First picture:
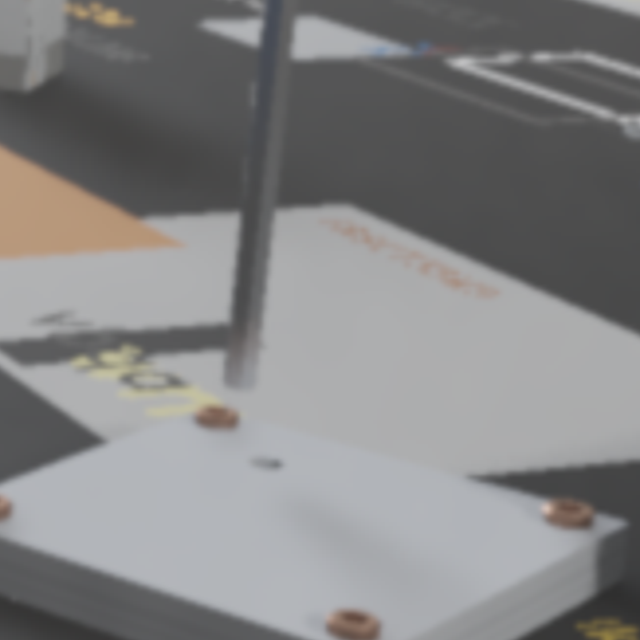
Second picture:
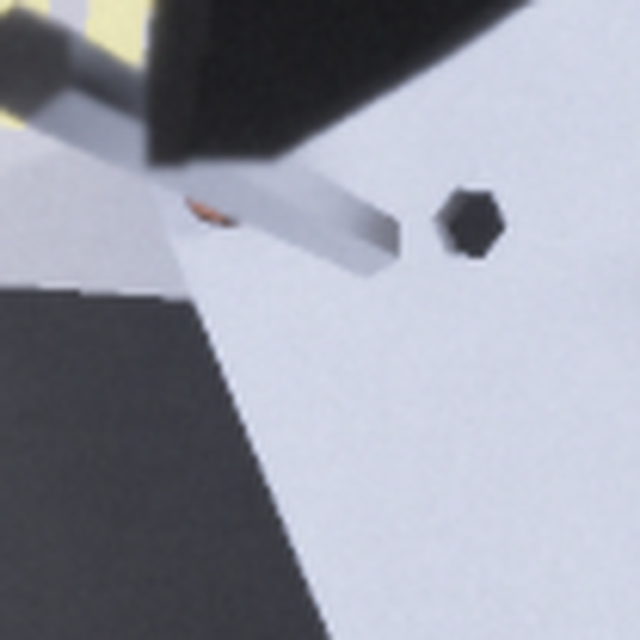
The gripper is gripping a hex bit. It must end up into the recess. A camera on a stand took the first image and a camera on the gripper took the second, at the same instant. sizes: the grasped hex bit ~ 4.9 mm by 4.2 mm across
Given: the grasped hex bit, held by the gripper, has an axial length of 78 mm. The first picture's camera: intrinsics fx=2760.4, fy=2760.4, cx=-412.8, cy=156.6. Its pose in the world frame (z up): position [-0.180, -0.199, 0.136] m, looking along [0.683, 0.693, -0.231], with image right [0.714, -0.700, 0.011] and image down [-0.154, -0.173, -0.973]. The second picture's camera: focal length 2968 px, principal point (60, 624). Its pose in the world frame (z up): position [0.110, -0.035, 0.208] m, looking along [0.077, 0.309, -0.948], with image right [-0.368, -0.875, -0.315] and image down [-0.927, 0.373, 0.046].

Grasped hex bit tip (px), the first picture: (238, 386)
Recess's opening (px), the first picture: (265, 463)
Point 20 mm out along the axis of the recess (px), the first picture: (275, 324)
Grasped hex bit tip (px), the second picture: (368, 242)
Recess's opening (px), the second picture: (469, 223)
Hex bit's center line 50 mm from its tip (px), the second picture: (186, 147)
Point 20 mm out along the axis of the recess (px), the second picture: (408, 196)
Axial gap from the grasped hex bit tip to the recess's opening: 0.0099 m
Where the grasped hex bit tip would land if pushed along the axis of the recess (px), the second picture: (399, 253)
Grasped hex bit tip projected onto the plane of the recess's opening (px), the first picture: (234, 454)
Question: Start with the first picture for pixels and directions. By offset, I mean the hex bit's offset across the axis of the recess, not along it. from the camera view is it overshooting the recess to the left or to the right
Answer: to the left
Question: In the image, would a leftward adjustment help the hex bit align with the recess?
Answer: No
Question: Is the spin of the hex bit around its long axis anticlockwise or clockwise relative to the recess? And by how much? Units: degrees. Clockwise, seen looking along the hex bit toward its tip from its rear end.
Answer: Clockwise, 21.3 deg
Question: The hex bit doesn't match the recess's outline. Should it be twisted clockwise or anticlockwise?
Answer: anticlockwise
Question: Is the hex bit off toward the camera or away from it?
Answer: away
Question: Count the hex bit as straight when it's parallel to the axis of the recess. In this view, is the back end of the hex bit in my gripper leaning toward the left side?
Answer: No
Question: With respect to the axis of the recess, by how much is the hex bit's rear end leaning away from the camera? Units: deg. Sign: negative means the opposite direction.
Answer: -1.3
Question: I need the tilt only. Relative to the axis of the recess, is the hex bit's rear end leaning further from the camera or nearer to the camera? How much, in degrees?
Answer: Nearer, 1.3 deg
